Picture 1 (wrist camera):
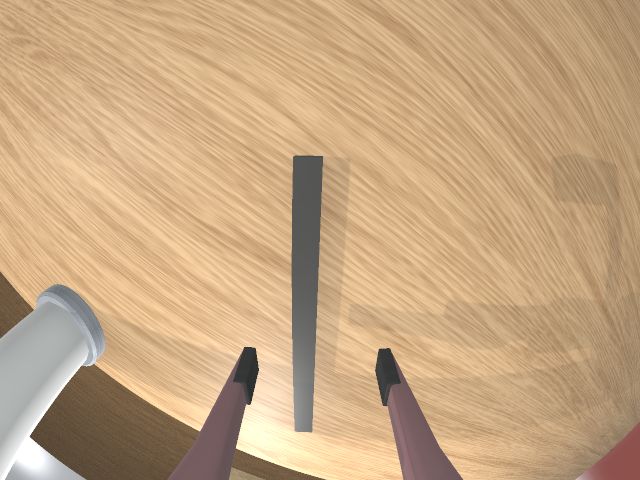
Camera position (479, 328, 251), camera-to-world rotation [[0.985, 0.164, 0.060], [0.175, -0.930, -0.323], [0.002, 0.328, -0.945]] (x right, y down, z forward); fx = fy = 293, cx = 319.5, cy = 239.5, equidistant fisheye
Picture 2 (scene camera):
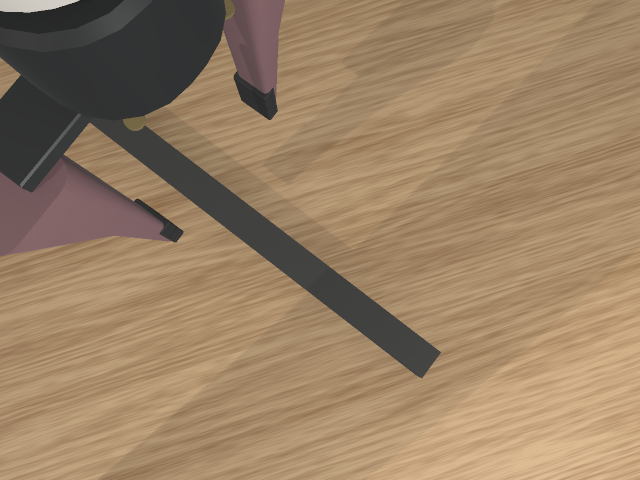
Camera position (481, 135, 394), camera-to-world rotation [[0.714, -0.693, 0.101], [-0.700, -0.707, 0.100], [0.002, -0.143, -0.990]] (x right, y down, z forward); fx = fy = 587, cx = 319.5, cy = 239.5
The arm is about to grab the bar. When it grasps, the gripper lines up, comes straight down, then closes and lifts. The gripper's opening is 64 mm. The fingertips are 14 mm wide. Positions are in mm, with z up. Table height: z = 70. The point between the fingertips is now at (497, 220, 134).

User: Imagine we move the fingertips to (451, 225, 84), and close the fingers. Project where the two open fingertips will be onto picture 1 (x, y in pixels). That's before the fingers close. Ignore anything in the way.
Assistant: (206, 292) and (298, 296)

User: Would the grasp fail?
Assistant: Yes.
